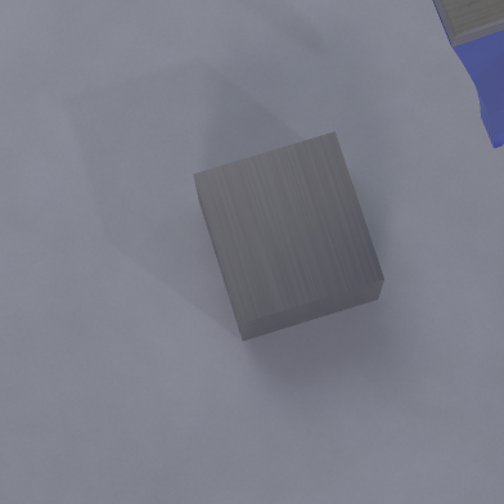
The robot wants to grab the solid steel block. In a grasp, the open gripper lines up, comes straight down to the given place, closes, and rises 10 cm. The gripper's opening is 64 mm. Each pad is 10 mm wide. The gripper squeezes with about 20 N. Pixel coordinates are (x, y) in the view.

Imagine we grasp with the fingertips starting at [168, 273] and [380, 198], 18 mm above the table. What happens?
It's held firmly, and lifts cleanly.
